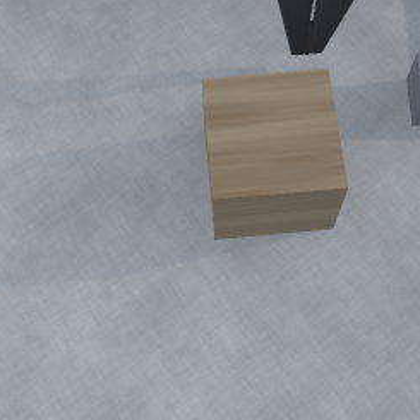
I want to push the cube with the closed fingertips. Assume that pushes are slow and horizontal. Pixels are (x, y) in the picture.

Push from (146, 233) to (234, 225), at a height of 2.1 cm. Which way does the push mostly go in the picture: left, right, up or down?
right

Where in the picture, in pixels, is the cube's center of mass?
(269, 156)

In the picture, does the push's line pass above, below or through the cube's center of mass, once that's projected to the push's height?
Below it

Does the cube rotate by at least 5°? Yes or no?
Yes
